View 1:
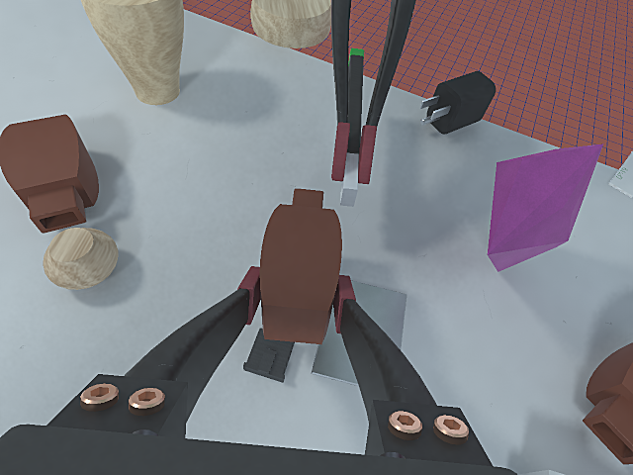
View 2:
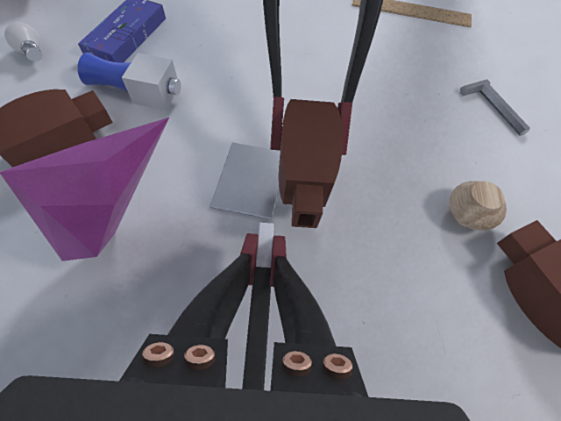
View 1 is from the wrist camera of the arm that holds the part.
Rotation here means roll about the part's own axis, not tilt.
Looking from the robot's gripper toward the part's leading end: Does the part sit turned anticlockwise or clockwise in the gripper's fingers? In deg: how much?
0 degrees
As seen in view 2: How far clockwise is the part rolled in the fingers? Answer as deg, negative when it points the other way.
0
